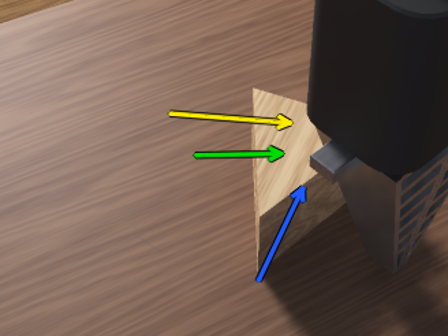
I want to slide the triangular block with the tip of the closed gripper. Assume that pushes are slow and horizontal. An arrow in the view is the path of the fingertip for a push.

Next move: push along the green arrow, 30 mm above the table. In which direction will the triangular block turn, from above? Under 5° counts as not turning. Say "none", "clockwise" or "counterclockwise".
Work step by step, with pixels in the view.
The push goes from (196, 155) to (281, 153).
In the view, it goes mostly right.
The center of mass is at (296, 169). Projected to the push's height, it's at (297, 153).
The push's line passes through the center of mass.
Pushing right, through the center of mass, slides it with almost no turn.
Answer: none
